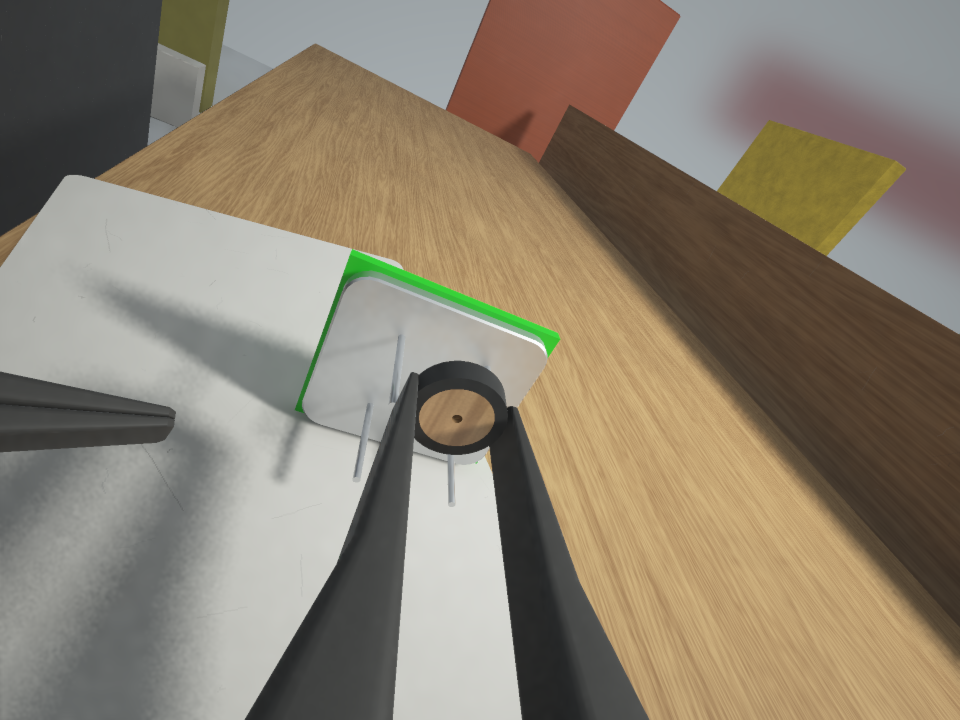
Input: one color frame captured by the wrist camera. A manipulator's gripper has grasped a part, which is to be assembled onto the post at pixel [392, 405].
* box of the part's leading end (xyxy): [408, 359, 504, 434]
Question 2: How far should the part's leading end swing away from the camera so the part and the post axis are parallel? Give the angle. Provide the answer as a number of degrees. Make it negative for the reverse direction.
0.2
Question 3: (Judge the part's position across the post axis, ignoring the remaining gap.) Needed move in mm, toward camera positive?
-8.3 mm
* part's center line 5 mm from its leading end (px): (456,408)
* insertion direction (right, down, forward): [-0.07, -0.57, 0.82]
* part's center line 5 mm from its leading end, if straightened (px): (457,408)
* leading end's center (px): (456,398)
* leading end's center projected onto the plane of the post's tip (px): (456,389)
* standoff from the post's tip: 5.1 mm
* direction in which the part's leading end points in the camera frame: [-0.04, -0.57, 0.82]
